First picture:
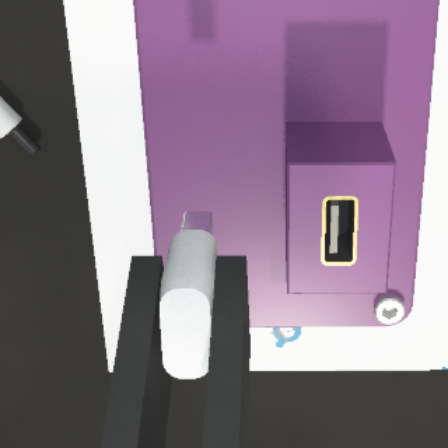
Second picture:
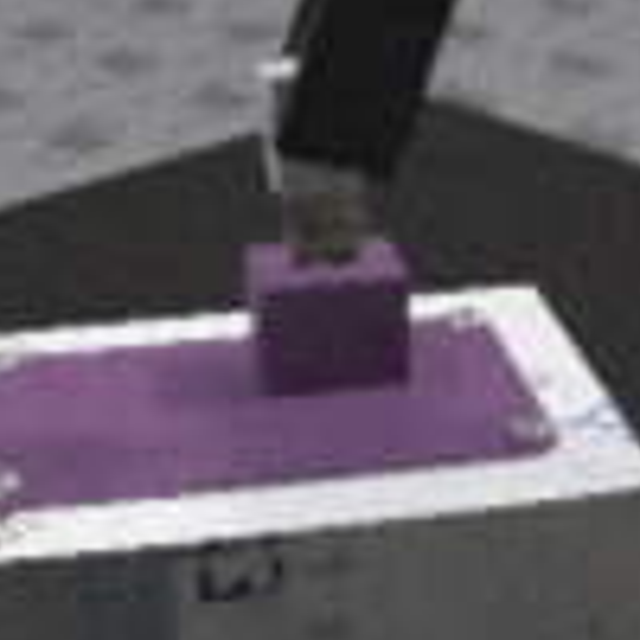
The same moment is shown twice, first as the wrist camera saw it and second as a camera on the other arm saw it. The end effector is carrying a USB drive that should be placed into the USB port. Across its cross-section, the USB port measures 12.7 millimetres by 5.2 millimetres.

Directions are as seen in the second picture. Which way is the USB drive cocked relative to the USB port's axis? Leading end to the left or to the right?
right

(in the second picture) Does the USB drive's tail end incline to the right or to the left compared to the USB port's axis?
left

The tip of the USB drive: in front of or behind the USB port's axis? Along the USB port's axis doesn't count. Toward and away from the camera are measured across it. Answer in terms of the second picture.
in front

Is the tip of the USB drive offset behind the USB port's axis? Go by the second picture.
no

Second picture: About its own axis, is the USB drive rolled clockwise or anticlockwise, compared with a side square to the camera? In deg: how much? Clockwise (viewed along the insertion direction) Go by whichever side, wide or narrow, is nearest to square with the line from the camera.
Unclear from this view: somewhere between 13.0 deg clockwise and 28.0 deg anticlockwise. I'd look again from closer, or from another side.

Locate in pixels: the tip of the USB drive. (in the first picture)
(199, 245)

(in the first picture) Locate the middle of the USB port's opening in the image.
(339, 231)

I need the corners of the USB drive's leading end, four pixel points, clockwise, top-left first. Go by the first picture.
(184, 211), (212, 210), (214, 278), (187, 278)

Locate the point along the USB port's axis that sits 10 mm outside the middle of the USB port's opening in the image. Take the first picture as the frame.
(343, 257)

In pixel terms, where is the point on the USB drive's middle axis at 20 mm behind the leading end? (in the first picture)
(192, 295)

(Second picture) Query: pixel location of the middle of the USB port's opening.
(325, 261)

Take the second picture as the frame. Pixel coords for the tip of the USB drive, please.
(327, 252)

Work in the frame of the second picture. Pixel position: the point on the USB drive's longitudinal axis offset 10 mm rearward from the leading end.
(319, 196)

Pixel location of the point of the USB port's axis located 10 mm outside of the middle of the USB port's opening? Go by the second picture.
(324, 209)

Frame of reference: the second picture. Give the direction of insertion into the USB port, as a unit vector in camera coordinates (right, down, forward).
[0.01, 0.93, 0.36]

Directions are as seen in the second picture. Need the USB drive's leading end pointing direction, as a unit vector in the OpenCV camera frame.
[0.12, 0.92, 0.36]

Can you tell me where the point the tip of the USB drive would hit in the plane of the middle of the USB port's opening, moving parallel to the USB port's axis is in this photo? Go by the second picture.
(329, 319)

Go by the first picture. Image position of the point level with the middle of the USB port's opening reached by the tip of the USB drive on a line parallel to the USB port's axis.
(204, 214)

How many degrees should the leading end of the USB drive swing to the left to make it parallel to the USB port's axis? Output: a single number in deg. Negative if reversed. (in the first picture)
-1.4
